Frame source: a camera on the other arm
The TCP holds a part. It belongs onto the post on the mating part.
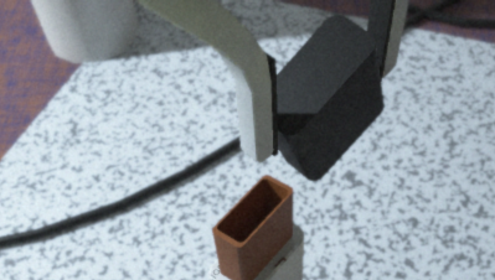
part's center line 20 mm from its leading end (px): [316, 85]
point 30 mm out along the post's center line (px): [244, 106]
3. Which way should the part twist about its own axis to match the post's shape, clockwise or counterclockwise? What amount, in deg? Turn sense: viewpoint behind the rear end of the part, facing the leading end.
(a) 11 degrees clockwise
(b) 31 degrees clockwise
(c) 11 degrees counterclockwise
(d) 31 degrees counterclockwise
c
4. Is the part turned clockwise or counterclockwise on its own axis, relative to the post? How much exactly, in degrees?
clockwise, 11 degrees
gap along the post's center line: 10.4 mm
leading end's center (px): [333, 131]
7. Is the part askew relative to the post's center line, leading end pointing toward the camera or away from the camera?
away
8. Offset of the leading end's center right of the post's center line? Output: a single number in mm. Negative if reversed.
18.1
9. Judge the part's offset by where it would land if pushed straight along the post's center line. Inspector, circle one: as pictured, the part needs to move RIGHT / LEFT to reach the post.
Left
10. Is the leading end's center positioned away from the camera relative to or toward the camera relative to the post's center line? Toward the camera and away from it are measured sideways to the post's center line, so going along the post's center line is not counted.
away
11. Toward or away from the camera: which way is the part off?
Away from the camera
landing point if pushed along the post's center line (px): [330, 163]
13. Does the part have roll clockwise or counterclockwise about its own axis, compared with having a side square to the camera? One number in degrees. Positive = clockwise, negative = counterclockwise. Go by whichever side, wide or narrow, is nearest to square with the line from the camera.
-29
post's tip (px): [253, 209]
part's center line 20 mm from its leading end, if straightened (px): [340, 53]
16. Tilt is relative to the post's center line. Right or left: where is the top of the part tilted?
left
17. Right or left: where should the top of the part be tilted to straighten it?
right
